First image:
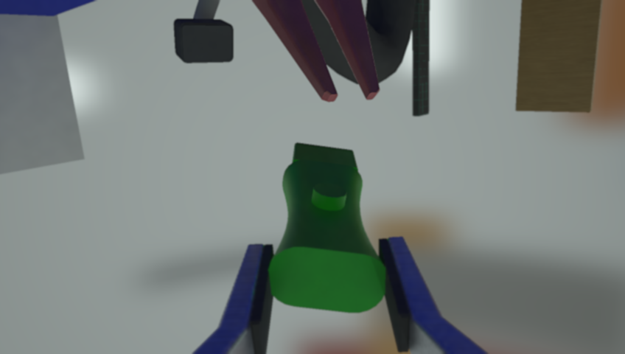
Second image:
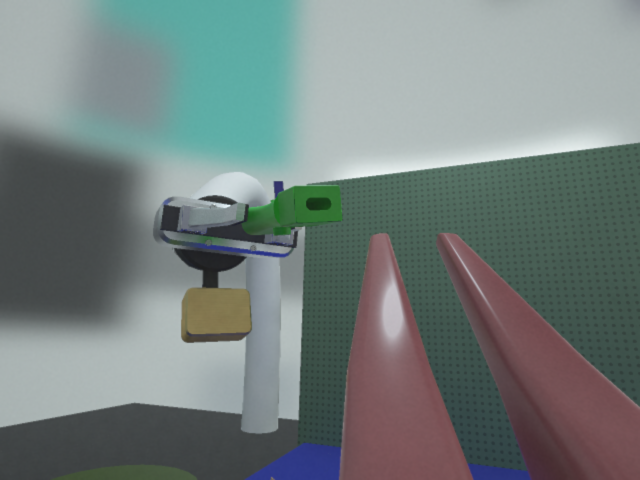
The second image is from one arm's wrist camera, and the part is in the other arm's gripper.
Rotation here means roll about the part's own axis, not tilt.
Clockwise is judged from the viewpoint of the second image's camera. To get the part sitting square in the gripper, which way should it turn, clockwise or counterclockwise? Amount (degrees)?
Clockwise, 11 deg
